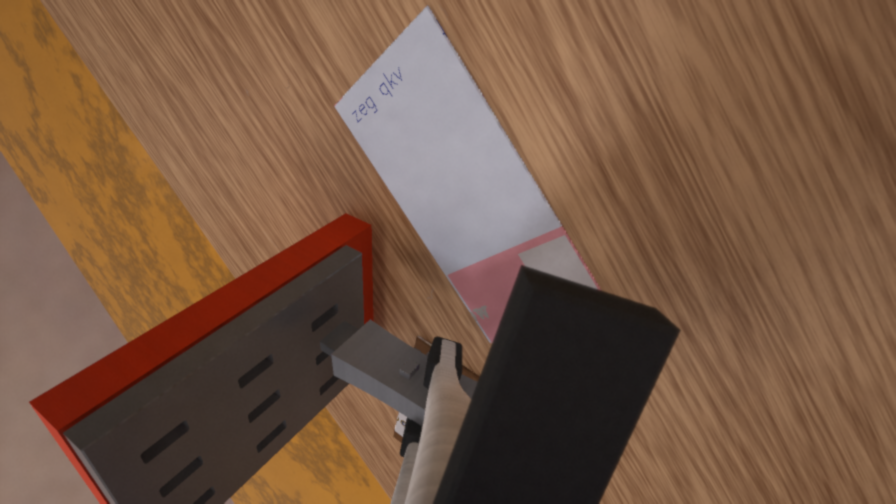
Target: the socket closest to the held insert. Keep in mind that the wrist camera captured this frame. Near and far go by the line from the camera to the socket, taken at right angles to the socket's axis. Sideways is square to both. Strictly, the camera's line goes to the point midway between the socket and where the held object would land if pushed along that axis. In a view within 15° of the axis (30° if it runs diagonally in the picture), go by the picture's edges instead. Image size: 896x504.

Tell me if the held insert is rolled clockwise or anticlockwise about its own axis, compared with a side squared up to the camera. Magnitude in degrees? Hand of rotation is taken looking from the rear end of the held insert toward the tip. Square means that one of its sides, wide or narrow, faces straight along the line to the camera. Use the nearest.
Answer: clockwise, 32 degrees
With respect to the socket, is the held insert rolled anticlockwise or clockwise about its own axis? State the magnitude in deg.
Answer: anticlockwise, 1 degree
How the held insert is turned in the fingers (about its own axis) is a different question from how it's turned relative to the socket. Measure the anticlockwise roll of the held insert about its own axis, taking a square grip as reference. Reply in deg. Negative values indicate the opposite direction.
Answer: 27
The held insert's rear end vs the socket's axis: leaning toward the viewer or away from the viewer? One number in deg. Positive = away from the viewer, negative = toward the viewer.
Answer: 0
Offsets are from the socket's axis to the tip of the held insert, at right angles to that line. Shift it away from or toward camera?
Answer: Away
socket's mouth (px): (325, 317)
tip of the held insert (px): (332, 334)
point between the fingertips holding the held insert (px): (433, 383)
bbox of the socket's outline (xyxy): [311, 302, 338, 333]
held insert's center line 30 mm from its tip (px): (406, 379)
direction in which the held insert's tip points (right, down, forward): [-0.84, -0.38, 0.40]
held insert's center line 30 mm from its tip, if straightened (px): (406, 379)
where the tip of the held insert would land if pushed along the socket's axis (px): (316, 325)
